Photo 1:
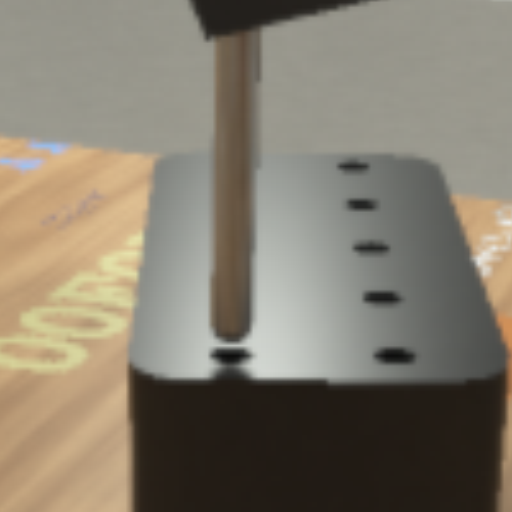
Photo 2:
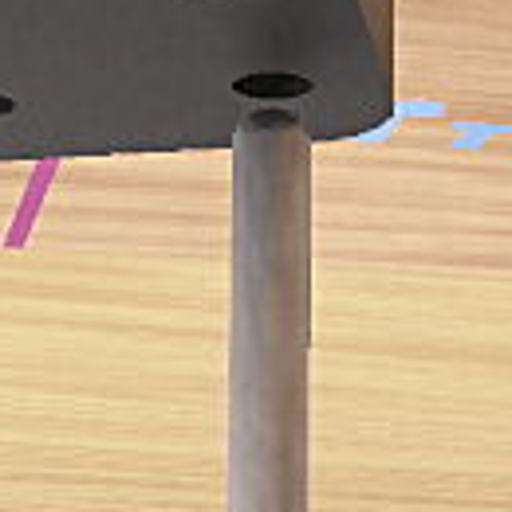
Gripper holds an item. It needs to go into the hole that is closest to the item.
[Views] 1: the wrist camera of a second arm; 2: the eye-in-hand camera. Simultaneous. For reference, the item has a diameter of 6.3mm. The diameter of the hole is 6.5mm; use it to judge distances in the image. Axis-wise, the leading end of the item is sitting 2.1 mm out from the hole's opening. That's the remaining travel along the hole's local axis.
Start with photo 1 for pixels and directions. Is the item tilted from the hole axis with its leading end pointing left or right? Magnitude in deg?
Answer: Left, 1°
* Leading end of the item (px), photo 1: [231, 342]
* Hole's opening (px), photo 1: [230, 355]
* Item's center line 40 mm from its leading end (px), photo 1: [237, 73]
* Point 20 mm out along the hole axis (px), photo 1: [230, 227]
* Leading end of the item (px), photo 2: [272, 111]
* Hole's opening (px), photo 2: [272, 86]
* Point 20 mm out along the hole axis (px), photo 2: [272, 328]
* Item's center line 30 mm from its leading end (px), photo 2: [267, 480]
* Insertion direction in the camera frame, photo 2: [0.00, -0.99, 0.17]
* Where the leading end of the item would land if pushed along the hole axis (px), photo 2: [272, 86]
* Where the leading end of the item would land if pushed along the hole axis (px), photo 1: [231, 355]
